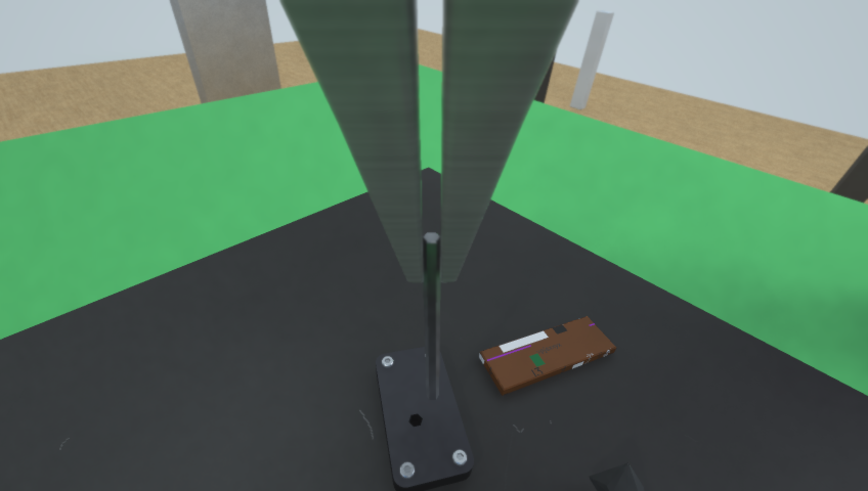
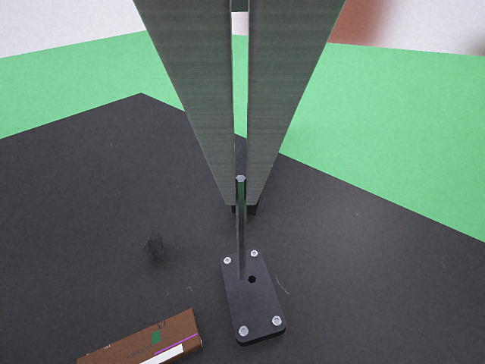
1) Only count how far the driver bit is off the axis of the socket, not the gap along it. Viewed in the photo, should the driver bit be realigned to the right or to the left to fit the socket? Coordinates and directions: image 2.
Right
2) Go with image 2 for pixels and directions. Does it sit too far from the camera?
No.
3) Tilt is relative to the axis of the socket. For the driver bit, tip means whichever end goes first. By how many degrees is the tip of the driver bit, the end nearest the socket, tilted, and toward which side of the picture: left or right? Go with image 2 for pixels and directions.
4° to the left
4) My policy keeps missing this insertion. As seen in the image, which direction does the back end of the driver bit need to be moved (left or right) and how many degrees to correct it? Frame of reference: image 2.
Left, 4 degrees
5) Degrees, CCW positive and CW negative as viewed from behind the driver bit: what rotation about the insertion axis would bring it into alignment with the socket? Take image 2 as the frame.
14°
